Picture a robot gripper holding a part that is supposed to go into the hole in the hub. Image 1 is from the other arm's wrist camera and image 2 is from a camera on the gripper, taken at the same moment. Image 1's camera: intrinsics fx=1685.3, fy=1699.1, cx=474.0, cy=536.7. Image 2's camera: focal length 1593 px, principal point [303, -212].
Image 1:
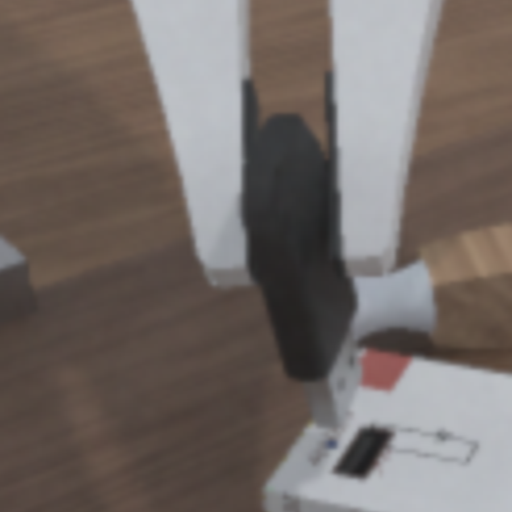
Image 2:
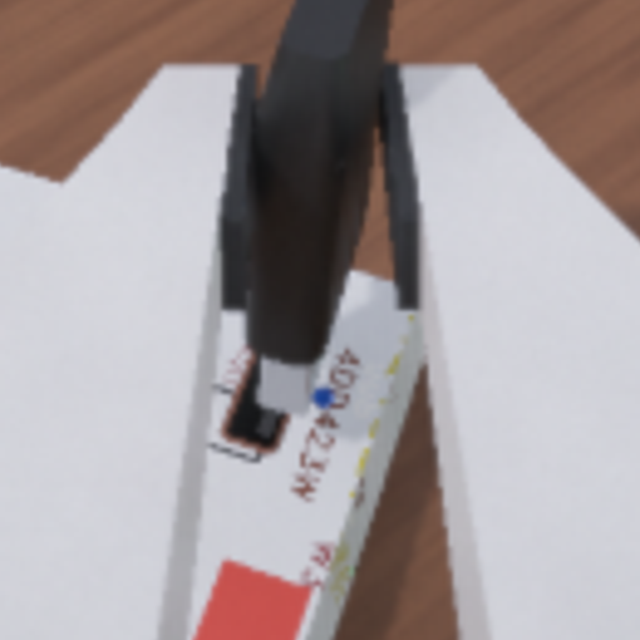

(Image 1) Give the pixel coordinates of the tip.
[339, 401]
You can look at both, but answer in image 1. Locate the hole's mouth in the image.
[364, 452]
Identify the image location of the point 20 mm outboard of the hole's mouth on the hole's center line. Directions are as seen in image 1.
[357, 339]
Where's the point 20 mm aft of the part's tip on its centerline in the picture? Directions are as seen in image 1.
[312, 296]
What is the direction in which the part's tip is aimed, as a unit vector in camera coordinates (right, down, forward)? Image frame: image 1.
[0.13, 0.68, 0.72]
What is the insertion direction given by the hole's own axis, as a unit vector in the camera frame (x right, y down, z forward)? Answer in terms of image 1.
[0.01, 0.78, 0.63]
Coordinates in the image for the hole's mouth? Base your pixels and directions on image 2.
[271, 381]
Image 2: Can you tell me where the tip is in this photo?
[300, 355]
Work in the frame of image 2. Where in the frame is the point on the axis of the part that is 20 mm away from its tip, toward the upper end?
[313, 214]
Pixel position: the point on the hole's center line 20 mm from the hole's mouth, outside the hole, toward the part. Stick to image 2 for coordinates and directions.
[251, 277]
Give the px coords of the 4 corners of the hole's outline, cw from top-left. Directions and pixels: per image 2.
[271, 316], [317, 330], [272, 450], [224, 434]
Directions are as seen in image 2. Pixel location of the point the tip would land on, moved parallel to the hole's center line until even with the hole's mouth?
[306, 396]
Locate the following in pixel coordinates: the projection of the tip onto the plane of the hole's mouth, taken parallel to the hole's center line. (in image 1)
[342, 446]
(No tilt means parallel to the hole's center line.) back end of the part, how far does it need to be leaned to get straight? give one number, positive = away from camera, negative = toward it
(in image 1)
+7°
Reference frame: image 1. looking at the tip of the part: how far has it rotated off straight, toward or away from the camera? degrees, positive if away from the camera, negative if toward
+7°
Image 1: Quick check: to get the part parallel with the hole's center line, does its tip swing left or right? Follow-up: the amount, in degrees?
8° left
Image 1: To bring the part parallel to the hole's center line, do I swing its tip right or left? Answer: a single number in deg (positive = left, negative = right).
8
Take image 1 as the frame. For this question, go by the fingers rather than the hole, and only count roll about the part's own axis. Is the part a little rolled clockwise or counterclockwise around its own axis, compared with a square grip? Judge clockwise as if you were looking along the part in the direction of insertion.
clockwise
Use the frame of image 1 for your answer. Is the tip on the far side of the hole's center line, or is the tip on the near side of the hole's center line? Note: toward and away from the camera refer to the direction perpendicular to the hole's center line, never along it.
far side
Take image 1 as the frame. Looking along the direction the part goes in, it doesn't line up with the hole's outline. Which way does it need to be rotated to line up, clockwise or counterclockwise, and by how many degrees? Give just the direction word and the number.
clockwise 5
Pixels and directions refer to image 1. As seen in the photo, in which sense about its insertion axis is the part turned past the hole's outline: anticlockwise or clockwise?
anticlockwise
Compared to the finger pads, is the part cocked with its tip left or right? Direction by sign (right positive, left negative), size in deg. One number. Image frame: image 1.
4
